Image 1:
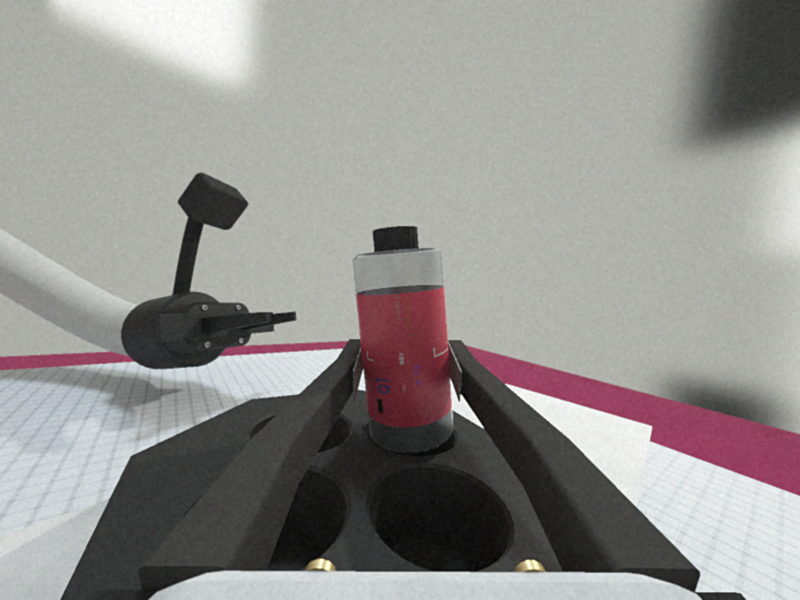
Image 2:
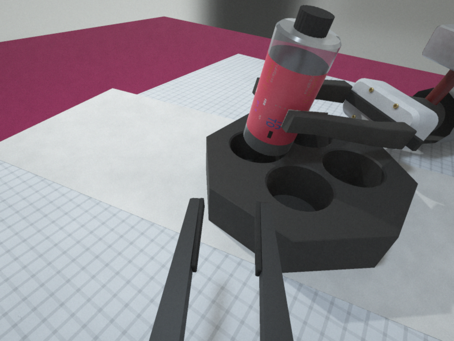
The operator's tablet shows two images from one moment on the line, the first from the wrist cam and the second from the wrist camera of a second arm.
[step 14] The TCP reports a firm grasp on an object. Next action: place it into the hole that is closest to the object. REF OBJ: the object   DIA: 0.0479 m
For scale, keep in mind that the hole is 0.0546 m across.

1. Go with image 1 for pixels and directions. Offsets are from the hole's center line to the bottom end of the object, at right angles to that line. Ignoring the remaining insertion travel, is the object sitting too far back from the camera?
No.
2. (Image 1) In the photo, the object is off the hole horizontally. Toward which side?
The right side
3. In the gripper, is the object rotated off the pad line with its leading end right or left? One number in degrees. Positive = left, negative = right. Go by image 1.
-6
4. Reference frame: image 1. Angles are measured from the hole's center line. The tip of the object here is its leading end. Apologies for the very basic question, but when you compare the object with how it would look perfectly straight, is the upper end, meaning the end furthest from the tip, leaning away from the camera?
No
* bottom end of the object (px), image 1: (411, 429)
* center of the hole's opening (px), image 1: (410, 429)
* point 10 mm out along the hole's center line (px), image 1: (411, 413)
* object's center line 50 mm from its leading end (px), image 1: (404, 345)
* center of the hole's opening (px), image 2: (257, 145)
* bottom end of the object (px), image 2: (266, 140)
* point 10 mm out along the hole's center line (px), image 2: (259, 136)
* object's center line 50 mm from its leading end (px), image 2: (284, 95)
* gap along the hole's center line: 4.2 mm
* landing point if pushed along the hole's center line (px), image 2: (266, 143)
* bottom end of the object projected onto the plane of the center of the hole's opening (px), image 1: (411, 436)
